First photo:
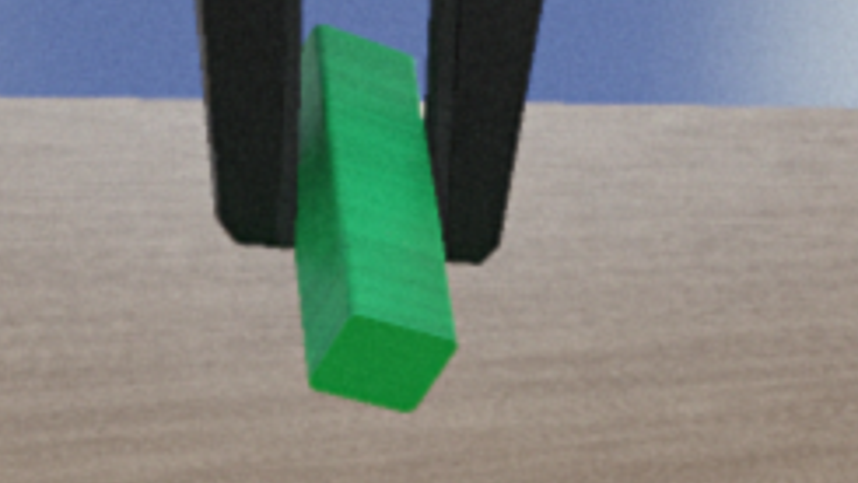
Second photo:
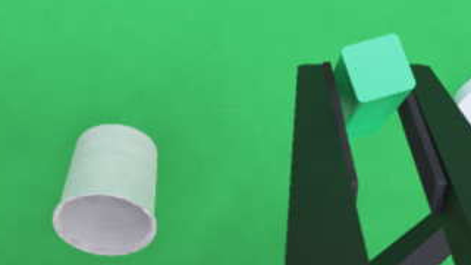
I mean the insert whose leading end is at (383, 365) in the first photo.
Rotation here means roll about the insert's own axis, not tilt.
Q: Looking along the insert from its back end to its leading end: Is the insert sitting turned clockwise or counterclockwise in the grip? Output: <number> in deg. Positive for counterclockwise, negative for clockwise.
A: 16.3
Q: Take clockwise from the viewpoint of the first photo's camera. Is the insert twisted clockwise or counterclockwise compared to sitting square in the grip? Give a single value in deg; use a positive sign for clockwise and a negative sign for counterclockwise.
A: 16.3
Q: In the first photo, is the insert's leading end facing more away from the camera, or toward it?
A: Toward
